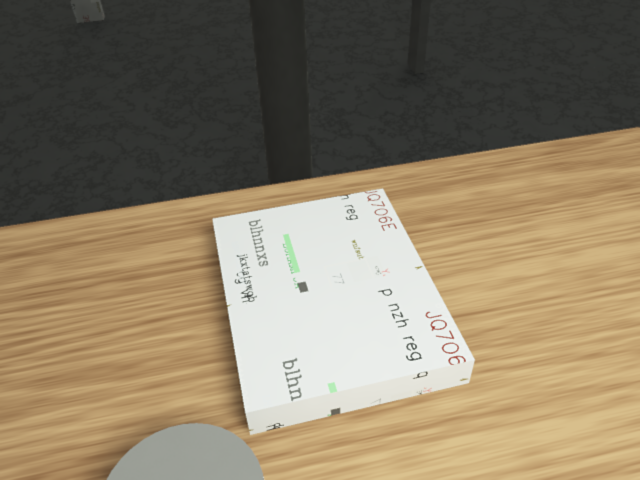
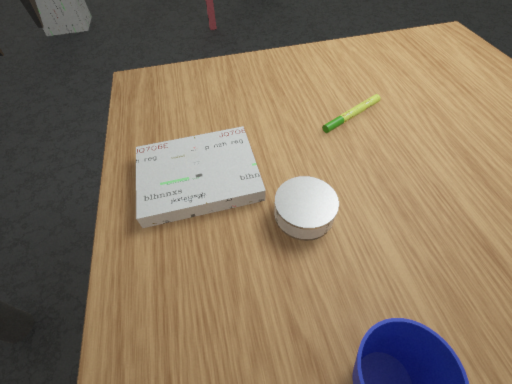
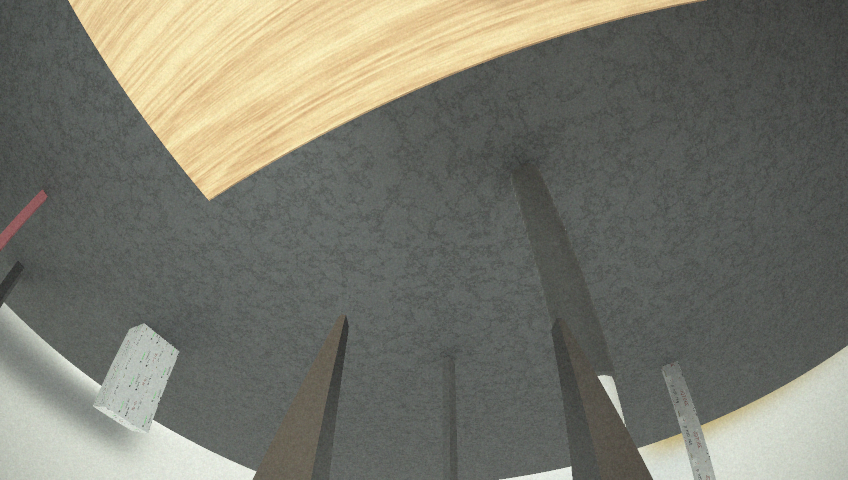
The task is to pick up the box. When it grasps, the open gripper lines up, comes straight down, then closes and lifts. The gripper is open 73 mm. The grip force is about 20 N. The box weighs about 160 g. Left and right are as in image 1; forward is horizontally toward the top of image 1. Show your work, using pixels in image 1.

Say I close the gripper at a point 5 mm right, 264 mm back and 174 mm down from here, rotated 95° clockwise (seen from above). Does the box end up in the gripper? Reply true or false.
Open fingertips: (456, 403) and (472, 315)
Their height above the table: 10 mm
Way in: clear.
The fingers overlap it by 15 mm from their tips.
They meet a corner or a slope.
That's too steep for friction to hold.
Answer: false
